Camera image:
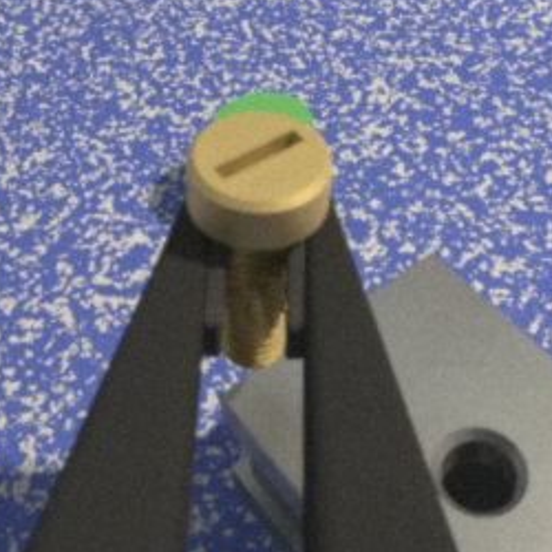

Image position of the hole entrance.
(479, 470)

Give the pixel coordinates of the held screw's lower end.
(252, 344)

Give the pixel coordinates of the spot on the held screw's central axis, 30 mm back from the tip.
(257, 206)

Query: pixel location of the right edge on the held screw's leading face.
(283, 346)

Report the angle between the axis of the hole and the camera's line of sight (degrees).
29 deg

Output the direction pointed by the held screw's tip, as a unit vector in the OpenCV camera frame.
[-0.05, 0.78, 0.63]

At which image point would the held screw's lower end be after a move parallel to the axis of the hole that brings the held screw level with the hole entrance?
(256, 375)

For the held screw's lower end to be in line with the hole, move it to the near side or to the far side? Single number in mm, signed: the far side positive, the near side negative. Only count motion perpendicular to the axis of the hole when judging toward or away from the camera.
-15.7

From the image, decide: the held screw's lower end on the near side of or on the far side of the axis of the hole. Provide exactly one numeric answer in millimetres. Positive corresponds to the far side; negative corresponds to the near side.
15.7

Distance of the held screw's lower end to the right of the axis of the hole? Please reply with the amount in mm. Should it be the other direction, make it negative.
-33.5

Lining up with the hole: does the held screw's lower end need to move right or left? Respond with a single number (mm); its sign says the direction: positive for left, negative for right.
-33.5

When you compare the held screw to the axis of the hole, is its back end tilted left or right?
right

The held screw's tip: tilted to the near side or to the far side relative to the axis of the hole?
near side
